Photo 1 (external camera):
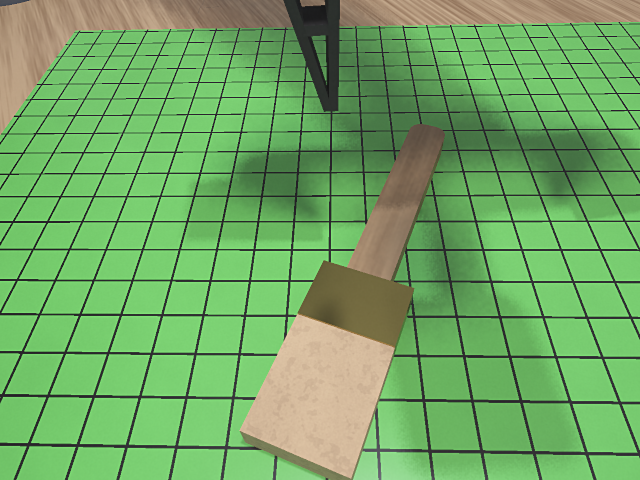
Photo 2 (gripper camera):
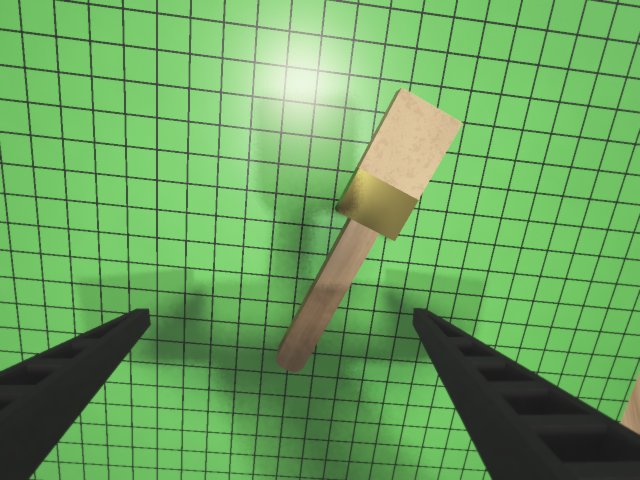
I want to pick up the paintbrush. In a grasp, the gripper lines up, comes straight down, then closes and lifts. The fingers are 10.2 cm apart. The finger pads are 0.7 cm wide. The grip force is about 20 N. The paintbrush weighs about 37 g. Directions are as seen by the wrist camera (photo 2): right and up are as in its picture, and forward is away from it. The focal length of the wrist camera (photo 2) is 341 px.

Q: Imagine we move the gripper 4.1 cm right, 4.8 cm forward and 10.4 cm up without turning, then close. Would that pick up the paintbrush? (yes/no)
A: no

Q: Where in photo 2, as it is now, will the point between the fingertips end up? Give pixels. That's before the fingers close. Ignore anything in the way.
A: (370, 99)
